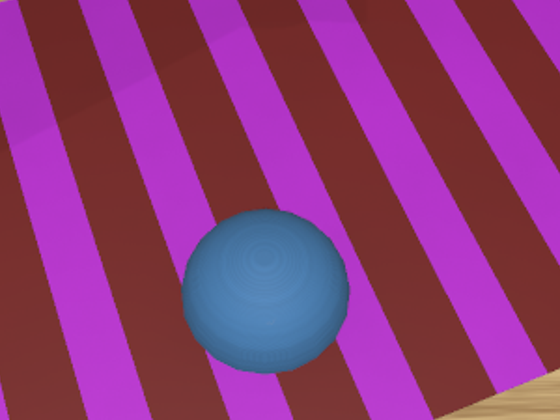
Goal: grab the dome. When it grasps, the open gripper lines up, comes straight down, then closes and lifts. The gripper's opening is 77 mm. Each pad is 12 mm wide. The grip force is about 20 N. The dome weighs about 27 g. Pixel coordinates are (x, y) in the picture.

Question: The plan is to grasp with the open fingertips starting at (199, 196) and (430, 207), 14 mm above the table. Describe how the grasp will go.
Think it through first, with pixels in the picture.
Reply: Way in: clear.
The fingers overlap it by 3 mm from their tips.
They only catch its edge, so the first finger pushes it aside.
Answer: A finger catches its edge, and pushes it aside.
